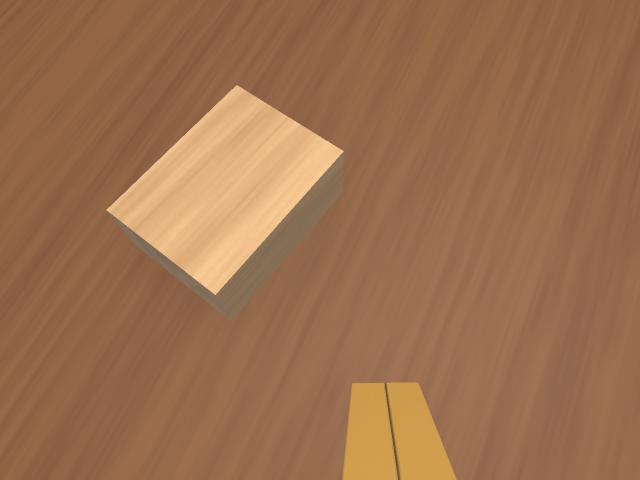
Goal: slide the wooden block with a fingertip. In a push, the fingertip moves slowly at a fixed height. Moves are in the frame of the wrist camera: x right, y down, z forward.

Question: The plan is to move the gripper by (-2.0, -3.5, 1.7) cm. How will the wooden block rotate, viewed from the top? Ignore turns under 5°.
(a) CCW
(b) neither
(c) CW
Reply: a
